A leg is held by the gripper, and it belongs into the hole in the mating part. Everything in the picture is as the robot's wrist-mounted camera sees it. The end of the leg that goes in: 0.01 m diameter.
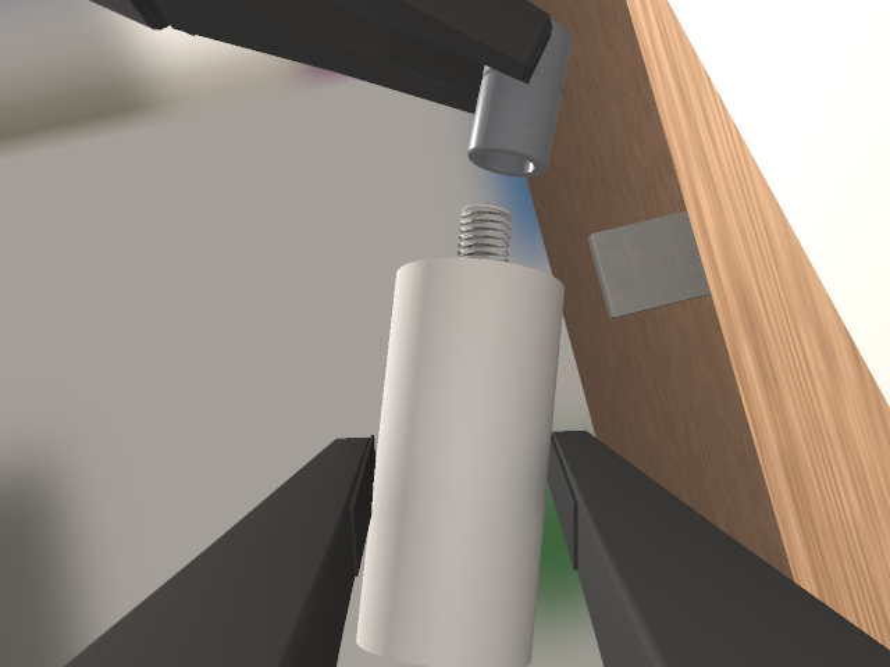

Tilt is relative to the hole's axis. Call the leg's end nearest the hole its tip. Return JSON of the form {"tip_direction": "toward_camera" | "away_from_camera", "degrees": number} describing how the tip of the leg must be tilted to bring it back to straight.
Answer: {"tip_direction": "toward_camera", "degrees": 6}
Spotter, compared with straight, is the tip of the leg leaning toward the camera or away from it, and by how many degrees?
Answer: Away from the camera, 6°
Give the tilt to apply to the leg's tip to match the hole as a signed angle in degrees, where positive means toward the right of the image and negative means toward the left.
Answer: +5°
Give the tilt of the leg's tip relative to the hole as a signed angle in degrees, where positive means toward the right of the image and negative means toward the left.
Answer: -5°
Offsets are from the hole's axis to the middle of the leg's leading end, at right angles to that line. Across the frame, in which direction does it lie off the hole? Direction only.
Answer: left
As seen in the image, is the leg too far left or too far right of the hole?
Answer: Too far left
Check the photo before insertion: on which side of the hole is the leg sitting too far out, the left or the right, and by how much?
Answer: The left, 2 mm
